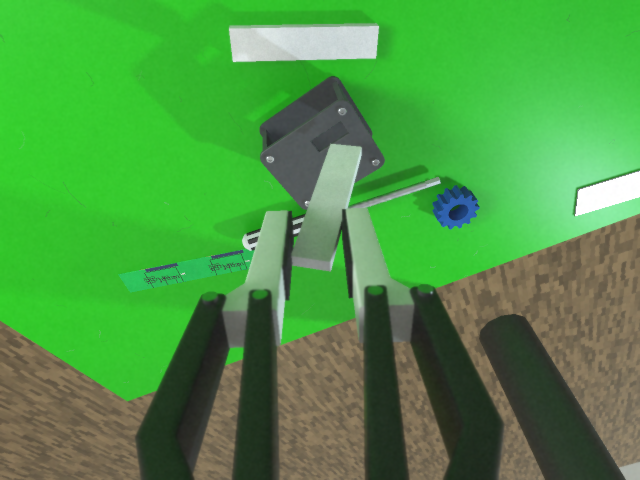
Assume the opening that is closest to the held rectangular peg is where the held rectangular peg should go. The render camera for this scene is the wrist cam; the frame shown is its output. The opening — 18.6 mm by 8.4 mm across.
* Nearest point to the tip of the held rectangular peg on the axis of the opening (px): [332, 147]
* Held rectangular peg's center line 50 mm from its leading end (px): [325, 215]
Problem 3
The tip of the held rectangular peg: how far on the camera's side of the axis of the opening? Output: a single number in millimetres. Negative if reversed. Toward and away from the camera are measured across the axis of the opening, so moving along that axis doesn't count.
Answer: -4.2
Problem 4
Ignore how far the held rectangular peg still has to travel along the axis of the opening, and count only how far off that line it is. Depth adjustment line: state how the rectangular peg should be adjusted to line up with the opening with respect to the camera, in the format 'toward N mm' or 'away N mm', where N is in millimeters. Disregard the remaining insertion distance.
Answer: toward 4.2 mm
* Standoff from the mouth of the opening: 10.7 mm
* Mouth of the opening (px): [329, 137]
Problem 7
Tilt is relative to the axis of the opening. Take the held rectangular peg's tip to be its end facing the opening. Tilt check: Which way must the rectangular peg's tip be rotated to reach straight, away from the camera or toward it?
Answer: The tip must be rotated 1.8° away from the camera.
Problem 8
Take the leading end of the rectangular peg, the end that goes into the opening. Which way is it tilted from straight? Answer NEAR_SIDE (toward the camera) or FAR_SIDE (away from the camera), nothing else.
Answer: NEAR_SIDE
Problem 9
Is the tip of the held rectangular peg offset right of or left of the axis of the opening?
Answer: Right
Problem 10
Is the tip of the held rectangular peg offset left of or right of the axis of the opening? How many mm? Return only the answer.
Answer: Right, 6.1 mm
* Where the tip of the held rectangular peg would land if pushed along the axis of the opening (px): [342, 140]
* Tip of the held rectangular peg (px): [346, 150]
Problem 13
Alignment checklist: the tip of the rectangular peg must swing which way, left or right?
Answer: left
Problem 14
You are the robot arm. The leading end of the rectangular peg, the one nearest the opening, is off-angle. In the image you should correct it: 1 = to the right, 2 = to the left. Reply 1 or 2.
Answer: 2
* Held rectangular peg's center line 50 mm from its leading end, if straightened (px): [364, 205]
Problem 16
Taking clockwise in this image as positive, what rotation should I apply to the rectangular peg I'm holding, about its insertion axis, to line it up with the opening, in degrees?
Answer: -31.1°
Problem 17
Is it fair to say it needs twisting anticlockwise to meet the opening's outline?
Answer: Yes
